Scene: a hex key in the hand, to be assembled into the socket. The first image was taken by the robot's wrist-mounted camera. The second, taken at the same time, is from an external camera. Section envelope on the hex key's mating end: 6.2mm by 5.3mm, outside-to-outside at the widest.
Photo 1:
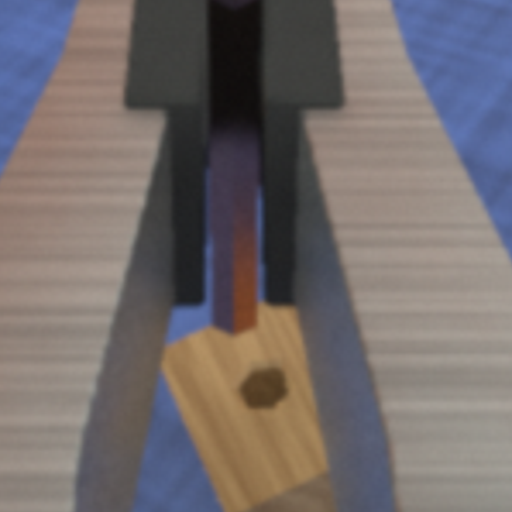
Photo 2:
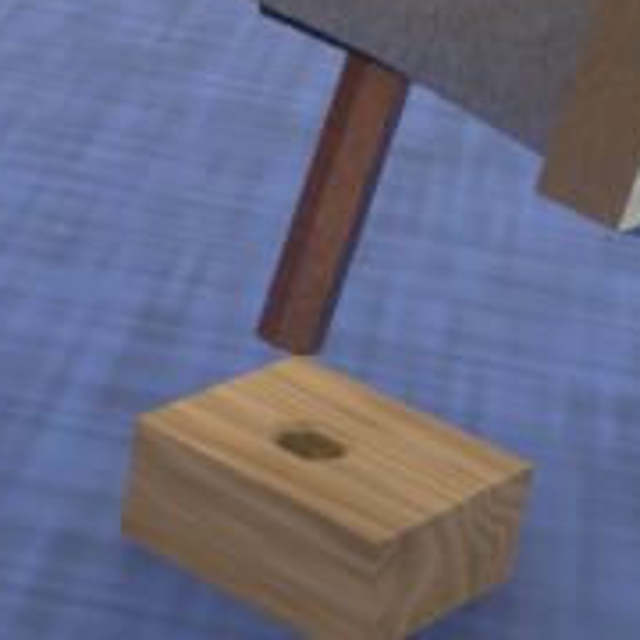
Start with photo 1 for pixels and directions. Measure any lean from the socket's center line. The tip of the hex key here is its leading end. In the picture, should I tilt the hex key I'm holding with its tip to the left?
No

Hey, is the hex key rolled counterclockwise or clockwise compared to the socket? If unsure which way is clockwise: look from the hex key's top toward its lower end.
Clockwise

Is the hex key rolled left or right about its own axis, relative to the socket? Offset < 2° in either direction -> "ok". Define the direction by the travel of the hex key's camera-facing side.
Left

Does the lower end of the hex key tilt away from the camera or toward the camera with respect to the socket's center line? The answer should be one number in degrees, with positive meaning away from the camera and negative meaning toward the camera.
-1

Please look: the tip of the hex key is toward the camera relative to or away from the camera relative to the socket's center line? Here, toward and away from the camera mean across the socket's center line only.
Away

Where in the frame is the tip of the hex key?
(234, 320)

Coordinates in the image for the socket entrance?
(262, 384)

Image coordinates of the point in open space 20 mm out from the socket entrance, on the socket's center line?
(221, 274)

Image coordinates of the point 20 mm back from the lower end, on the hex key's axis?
(234, 189)

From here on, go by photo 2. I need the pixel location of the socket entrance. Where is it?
(312, 440)

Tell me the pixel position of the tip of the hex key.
(286, 346)

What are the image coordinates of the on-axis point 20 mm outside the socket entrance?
(349, 232)

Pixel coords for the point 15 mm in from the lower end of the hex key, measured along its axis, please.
(340, 186)

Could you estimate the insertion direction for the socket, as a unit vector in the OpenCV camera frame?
[-0.13, 0.90, 0.42]

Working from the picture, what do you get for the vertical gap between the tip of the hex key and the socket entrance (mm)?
7 mm

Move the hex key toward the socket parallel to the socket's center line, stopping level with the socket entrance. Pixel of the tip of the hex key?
(273, 421)

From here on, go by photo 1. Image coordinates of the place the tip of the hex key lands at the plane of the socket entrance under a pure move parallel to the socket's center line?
(249, 359)

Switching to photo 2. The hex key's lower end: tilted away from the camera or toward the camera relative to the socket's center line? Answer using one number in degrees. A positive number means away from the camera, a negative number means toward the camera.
-12

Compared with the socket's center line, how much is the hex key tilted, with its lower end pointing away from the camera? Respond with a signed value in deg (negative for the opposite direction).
-12
